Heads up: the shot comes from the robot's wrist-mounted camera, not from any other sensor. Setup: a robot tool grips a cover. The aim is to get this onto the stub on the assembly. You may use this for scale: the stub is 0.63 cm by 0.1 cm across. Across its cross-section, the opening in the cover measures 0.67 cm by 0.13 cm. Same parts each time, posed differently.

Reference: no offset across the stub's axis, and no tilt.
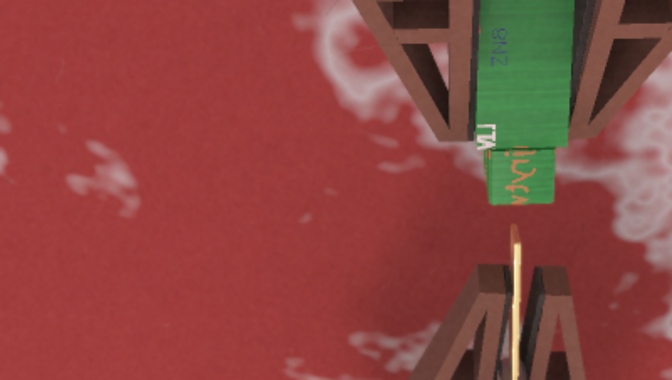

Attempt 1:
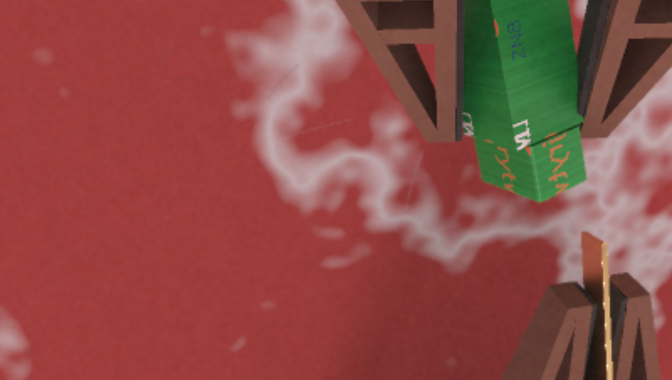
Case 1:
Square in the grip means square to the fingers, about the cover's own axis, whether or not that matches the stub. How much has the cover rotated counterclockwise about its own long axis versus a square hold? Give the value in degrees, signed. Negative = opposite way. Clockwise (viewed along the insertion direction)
32
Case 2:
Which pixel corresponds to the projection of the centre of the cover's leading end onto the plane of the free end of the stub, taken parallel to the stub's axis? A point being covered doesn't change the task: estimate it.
(536, 239)

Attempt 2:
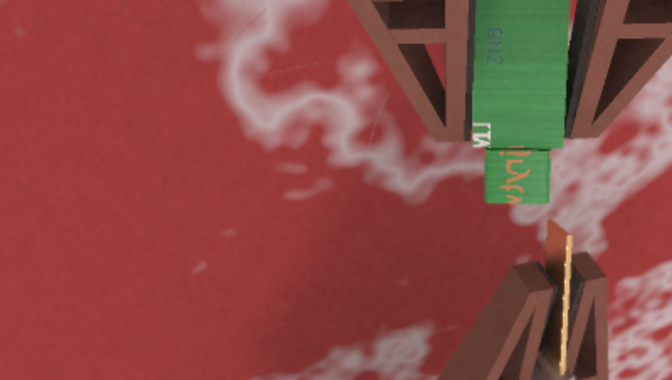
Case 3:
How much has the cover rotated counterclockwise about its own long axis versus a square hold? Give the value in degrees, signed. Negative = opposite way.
-6
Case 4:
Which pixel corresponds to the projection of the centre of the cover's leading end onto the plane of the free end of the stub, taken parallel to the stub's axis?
(515, 237)

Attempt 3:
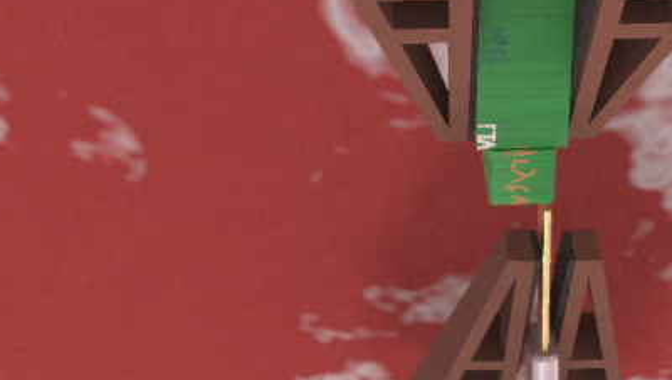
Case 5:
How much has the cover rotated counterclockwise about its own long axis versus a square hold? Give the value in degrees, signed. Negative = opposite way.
0
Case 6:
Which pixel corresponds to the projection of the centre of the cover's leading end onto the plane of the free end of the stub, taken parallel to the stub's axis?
(516, 195)

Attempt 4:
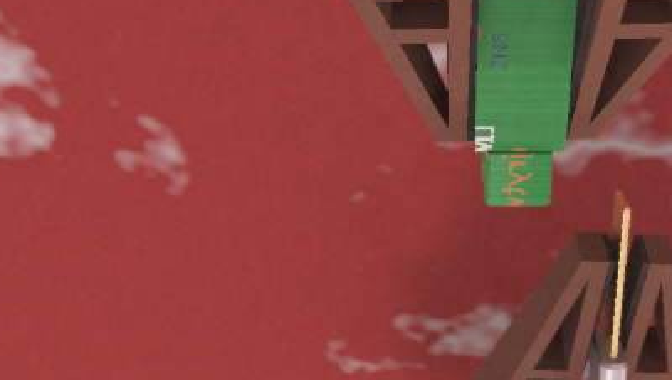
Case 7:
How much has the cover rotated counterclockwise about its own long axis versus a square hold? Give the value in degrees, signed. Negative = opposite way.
-1
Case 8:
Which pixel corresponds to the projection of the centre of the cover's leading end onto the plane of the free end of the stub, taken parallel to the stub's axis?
(513, 193)

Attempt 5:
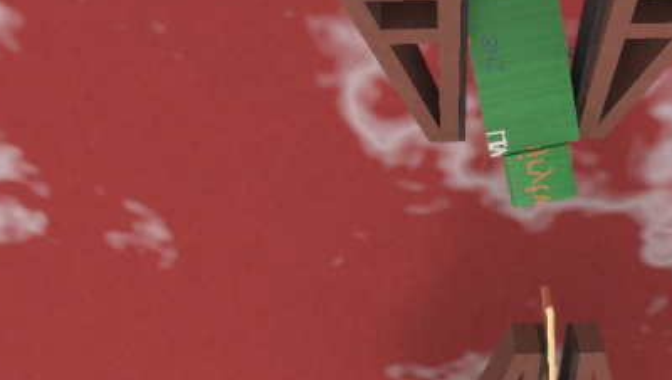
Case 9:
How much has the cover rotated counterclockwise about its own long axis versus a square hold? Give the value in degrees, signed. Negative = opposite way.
0
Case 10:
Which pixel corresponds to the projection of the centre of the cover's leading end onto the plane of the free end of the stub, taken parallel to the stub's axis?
(543, 291)
